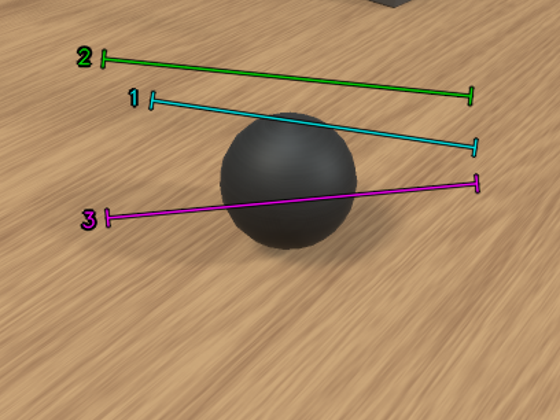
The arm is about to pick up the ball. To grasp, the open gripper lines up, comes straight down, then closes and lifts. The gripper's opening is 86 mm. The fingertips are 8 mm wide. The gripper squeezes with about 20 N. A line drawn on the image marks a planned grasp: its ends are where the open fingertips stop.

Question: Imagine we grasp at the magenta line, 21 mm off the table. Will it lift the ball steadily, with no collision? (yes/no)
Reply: no
